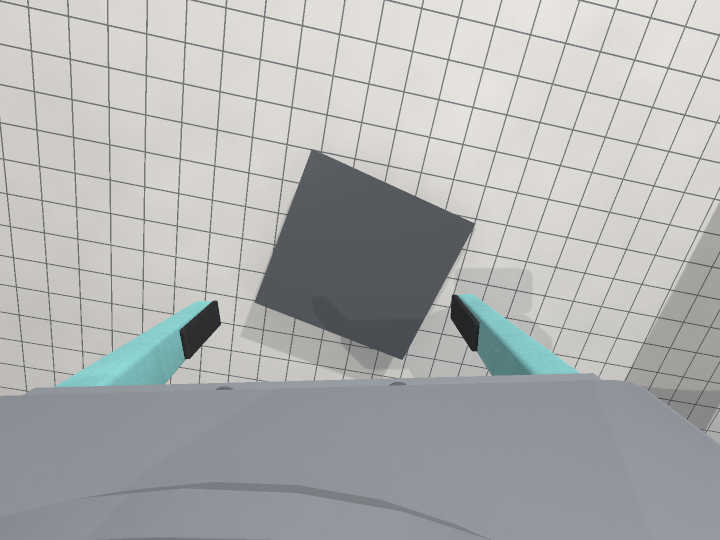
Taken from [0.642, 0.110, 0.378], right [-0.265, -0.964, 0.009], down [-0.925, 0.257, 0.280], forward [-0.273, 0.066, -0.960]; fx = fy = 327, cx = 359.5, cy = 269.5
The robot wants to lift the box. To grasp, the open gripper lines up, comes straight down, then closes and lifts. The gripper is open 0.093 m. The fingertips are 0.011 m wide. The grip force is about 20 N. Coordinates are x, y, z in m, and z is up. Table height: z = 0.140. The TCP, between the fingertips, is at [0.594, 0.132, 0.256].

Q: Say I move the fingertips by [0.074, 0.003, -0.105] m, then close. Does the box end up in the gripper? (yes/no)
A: no

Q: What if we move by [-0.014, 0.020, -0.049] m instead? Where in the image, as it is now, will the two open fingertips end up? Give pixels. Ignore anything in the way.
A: [231, 307] and [396, 303]

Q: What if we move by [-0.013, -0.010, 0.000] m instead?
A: [254, 334] and [480, 328]

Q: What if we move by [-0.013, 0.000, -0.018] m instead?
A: [245, 321] and [445, 316]

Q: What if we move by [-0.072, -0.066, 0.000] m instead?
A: [417, 419] and [624, 413]
